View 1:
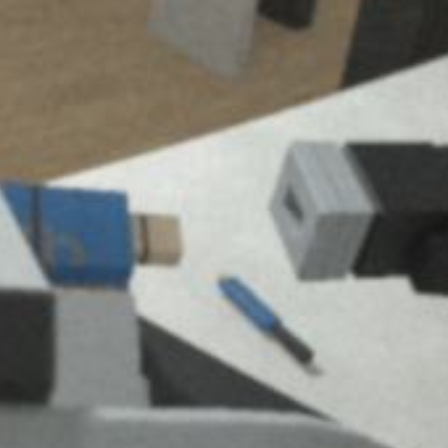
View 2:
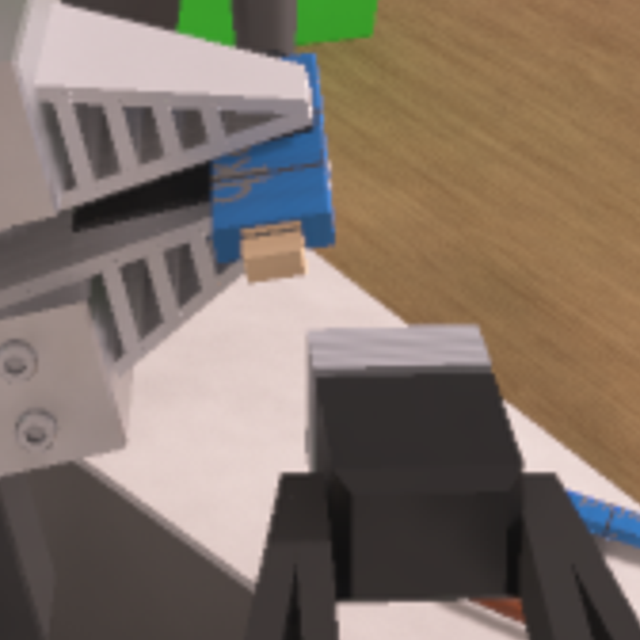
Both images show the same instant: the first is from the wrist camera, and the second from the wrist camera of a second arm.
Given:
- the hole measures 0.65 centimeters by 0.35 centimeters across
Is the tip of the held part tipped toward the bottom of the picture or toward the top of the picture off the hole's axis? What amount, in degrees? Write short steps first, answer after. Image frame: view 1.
Tip at (179, 241)
10 mm back along its center line: (94, 236)
If it were straight, that would be at (95, 240)
The difference has a component of 4.0 px toward the top of the picture
At about 8.62 px/mm, that's 4.0 / 8.62 = 0.5 mm
Its rear end leans asin(0.5 / 10) = 3° that way, so its tip points toward the bottom of the picture
Final answer: 3° down

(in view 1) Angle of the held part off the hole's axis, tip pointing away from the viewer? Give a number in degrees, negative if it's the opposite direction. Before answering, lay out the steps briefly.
Tip at (179, 241)
10 mm back along its center line: (94, 236)
If it were straight, that would be at (95, 240)
The difference has a component of 0.6 px away from the viewer
At about 1.69 px/mm, that's 0.6 / 1.69 = 0.4 mm
Its rear end leans asin(0.4 / 10) = 2° that way, so its tip points toward the viewer
Final answer: -2

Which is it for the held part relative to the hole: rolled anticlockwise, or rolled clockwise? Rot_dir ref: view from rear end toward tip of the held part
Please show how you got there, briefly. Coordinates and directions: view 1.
Across its tip, its midline runs from (176, 222) to (181, 260)
Matched to the hole, that would run from (175, 225) to (182, 257)
So it's rolled about 10° clockwise
Final answer: clockwise

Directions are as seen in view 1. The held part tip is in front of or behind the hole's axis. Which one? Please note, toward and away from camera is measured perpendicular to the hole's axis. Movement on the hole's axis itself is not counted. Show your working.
View 1: tip at (179, 241), hole at (292, 210)
View 2: tip at (274, 267), hole at (390, 386)
Let g be the gap along the axis, d the offset away from view 1's camera, and s the offset downward in view 1
s ≈ 3.8 mm
In view 1 it looks 13.2 mm out along the axis: 0.92 g + 0.39 d - 0.01 s = 13.2
In view 2 it looks 13.0 mm out along the axis: 0.51 g - 0.71 d - 0.49 s = 13.0
Solving: g = 17.8 mm, d = -8.1 mm
Final answer: in front
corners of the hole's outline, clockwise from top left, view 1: (289, 184), (303, 216), (296, 236), (282, 204)
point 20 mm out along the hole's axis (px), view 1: (144, 209)
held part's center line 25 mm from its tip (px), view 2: (269, 155)
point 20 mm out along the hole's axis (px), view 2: (364, 280)
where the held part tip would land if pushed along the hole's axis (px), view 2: (290, 361)
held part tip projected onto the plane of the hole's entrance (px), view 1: (318, 240)
